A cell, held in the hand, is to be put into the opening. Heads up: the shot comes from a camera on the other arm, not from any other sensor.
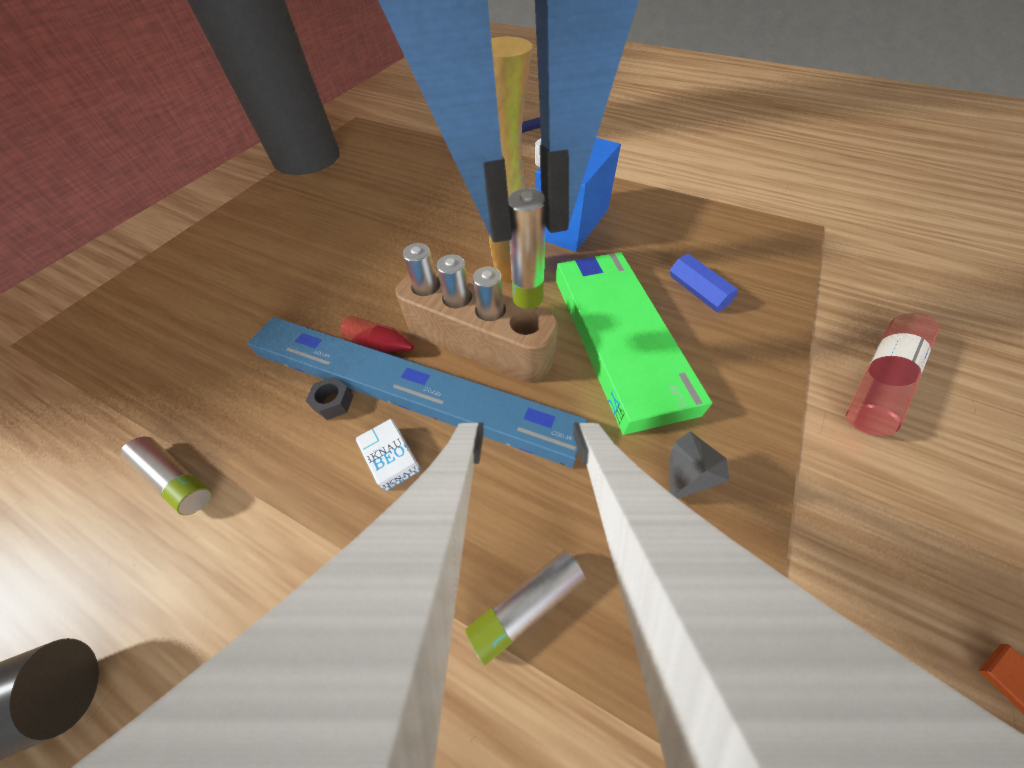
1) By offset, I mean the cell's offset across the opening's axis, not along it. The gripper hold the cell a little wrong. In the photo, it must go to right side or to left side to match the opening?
Left side
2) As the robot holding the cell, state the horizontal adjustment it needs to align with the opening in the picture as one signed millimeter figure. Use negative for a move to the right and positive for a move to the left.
+1 mm
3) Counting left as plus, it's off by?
-1 mm
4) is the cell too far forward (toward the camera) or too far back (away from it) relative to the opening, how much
too far forward, 5 mm
